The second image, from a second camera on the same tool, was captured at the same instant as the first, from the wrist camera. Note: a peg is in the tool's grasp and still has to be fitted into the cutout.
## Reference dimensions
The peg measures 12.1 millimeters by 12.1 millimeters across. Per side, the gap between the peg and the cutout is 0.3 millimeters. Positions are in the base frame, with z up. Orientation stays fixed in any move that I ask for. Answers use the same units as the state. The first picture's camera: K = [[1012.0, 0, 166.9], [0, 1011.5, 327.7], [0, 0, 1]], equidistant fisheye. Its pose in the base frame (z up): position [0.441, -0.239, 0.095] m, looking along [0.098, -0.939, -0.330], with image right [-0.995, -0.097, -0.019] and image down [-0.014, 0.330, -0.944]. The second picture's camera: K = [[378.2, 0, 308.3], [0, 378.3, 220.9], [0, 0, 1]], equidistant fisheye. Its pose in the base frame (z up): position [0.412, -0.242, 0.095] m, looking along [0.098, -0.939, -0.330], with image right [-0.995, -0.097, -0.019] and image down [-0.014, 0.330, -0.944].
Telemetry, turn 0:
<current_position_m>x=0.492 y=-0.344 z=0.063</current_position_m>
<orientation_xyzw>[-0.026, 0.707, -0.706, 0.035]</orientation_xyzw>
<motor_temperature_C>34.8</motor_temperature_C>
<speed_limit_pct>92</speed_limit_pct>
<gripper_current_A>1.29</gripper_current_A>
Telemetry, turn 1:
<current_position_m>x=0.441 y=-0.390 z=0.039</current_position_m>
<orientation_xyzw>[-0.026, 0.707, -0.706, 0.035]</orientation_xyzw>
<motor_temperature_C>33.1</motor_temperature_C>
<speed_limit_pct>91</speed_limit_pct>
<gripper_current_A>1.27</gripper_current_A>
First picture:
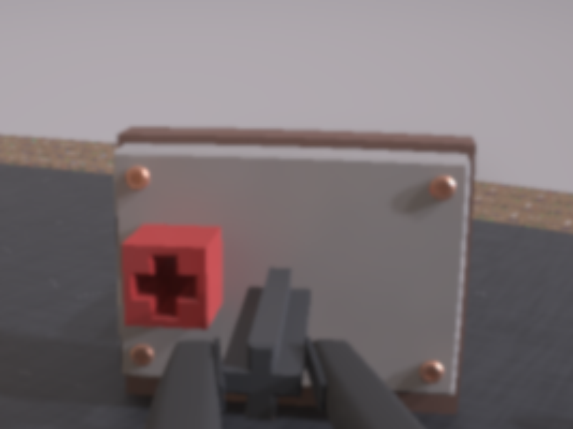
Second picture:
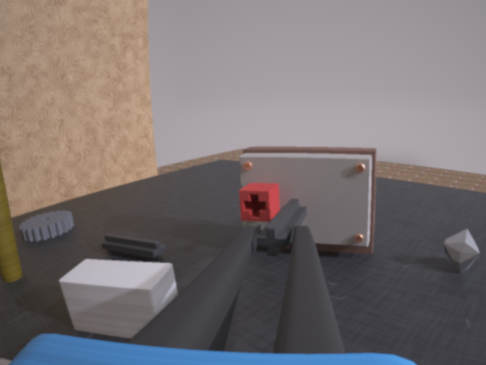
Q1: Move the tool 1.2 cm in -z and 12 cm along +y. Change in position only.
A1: x=0.000 y=0.120 z=-0.012
